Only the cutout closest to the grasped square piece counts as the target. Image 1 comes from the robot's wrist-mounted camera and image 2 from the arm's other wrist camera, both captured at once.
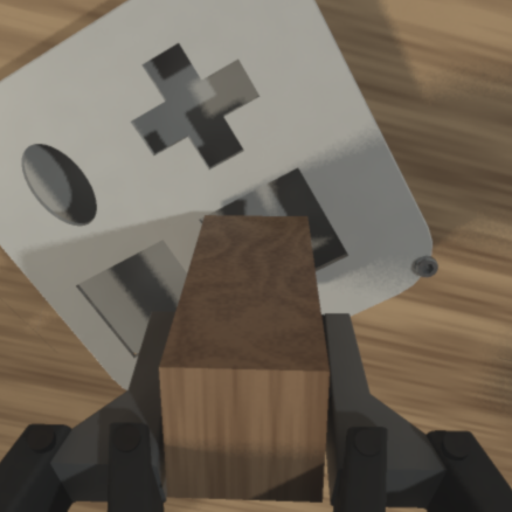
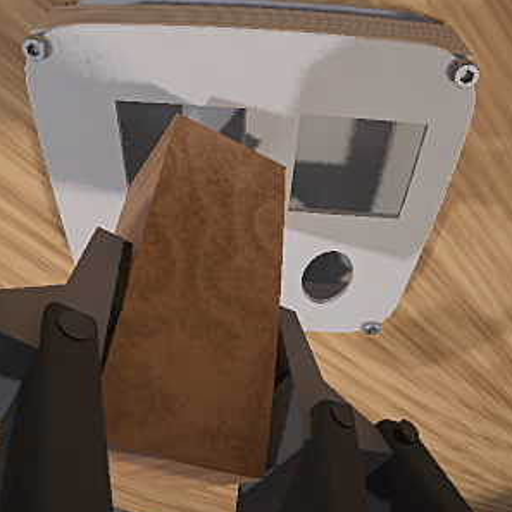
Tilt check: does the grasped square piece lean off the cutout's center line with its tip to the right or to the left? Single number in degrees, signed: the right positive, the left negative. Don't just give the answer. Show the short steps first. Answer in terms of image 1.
Tip at (255, 262)
50 mm back along its center line: (248, 374)
If it were straight, that would be at (260, 388)
The difference has a component of 11.0 px to the left
At about 5.04 px/mm, that's 11.0 / 5.04 = 2.2 mm
Its rear end leans asin(2.2 / 50) = 3° that way, so its tip points to the right
=> 3

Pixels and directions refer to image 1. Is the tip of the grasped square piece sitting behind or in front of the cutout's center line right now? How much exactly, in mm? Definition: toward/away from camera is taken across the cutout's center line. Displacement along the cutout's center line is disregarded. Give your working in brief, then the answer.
Image 1: tip at (255, 262), cutout at (274, 237)
Image 2: tip at (204, 176), cutout at (182, 157)
Let g be the gap along the axis, d the offset away from image 1's camera, and s the offset to the right in image 1
s ≈ -5.8 mm
In image 1 it looks 6.2 mm out along the axis: 0.47 g + 0.88 d + 0.03 s = 6.2
In image 2 it looks 2.9 mm out along the axis: 0.64 g - 0.76 d - 0.14 s = 2.9
Solving: g = 7.3 mm, d = 3.4 mm
=> 3.4 mm behind

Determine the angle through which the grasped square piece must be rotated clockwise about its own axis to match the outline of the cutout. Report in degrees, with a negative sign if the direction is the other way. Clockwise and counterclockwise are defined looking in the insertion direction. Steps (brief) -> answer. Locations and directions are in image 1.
Across its tip, its midline runs from (206, 261) to (306, 263)
Matched to the cutout, that would run from (213, 283) to (300, 240)
So it's rolled about 29° clockwise
=> -29

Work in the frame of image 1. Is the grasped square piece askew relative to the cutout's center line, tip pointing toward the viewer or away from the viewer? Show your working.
Tip at (255, 262)
50 mm back along its center line: (248, 374)
If it were straight, that would be at (260, 388)
The difference has a component of 14.6 px toward the viewer
At about 3.97 px/mm, that's 14.6 / 3.97 = 3.7 mm
Its rear end leans asin(3.7 / 50) = 4° that way, so its tip points away from the viewer
=> away

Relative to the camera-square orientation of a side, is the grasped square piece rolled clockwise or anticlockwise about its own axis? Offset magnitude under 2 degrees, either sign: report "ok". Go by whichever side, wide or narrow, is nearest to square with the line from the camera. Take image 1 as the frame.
anticlockwise
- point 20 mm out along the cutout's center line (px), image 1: (278, 274)
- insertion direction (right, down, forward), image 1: [0.00, -0.41, 0.91]
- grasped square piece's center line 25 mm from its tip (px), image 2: (187, 262)
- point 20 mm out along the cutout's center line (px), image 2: (165, 212)
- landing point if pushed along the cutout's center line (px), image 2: (208, 157)
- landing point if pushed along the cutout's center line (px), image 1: (255, 249)
